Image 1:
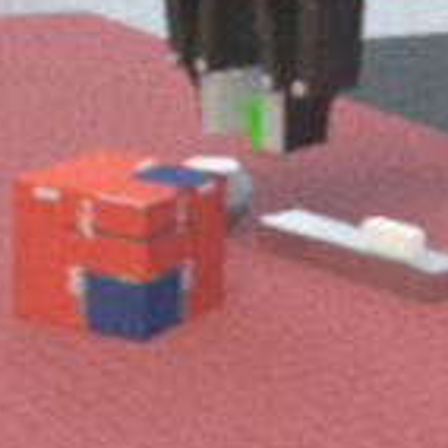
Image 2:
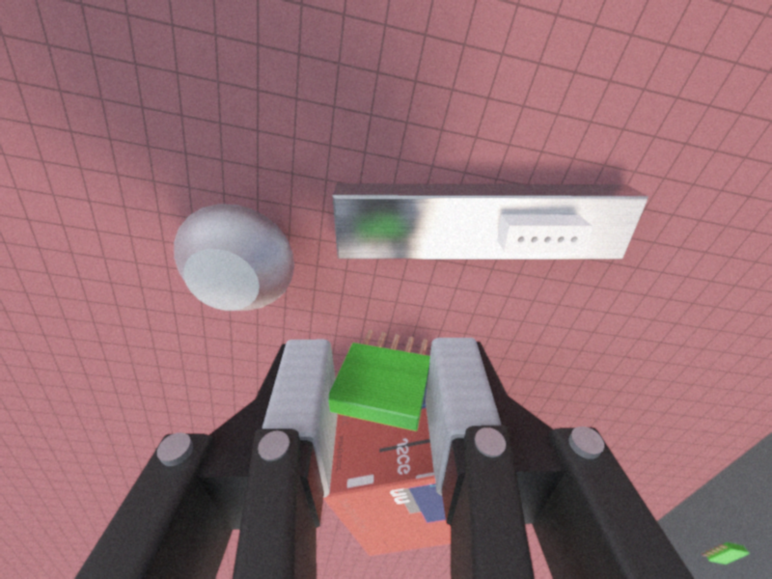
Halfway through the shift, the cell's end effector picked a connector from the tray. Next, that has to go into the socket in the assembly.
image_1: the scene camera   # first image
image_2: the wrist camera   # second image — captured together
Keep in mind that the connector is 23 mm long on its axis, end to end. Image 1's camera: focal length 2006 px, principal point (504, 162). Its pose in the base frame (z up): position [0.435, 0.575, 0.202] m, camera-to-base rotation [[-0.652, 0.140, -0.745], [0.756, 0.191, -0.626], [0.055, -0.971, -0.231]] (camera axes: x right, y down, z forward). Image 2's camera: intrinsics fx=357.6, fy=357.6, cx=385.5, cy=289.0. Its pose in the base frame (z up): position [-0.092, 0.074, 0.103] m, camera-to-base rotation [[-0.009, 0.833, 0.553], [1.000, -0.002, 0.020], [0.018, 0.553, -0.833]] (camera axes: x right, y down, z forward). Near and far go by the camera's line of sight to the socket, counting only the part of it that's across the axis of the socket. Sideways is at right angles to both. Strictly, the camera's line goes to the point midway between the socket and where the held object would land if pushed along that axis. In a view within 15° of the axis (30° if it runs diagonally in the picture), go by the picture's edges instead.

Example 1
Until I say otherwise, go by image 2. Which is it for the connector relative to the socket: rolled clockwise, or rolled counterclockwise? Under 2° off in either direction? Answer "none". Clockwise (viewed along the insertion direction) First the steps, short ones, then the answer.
Across its leading end, its midline runs from (367, 331) to (428, 341)
Matched to the socket, that would run from (367, 331) to (427, 341)
So it's rolled about 1° counterclockwise
Answer: none
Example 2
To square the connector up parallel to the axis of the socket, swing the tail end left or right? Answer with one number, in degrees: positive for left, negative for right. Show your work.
Leading end at (397, 336)
20 mm back along its center line: (375, 401)
If it were straight, that would be at (401, 402)
The difference has a component of 23.5 px left
At about 4.68 px/mm, that's 23.5 / 4.68 = 5.0 mm
Its tail end leans asin(5.0 / 20) = 14° that way, so its leading end points right
Answer: -14
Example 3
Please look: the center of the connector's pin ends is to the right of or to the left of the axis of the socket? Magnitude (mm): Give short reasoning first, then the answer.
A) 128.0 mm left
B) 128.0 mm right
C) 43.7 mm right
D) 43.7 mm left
Leading end at (397, 336), socket at (547, 239)
Gap along the axis ≈ 16.6 mm
Pushed straight in, it lands at (394, 298)
Its miss has a component of 163.4 px left
Scale that way ≈ 3.74 px/mm
Offset = 163.4 / 3.74 = 43.7 mm
Answer: D
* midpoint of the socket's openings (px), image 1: (393, 226)
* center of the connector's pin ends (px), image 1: (276, 165)
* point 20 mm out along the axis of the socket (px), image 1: (395, 170)
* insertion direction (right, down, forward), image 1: [-0.05, 0.97, 0.23]
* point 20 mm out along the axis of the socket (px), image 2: (584, 280)
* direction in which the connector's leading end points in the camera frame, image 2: [0.25, -0.56, 0.79]
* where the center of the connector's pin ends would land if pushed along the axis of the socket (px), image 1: (275, 211)
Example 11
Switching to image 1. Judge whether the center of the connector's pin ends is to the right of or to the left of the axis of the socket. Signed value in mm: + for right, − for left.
-41.0
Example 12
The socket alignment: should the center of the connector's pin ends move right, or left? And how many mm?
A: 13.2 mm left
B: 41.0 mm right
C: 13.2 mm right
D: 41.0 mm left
B
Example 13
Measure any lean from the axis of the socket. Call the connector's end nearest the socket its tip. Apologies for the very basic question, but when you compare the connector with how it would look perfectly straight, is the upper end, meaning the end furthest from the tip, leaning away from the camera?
Yes
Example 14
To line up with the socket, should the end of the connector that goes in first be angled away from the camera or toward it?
away
